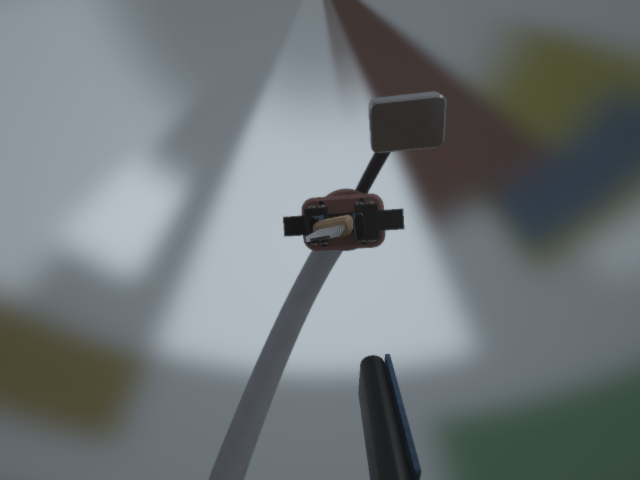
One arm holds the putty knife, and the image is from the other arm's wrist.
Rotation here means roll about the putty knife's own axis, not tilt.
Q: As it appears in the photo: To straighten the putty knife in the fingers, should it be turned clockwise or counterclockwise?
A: Clockwise
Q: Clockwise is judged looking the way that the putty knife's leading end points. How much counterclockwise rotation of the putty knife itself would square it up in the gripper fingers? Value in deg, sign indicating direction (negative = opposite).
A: 6.7
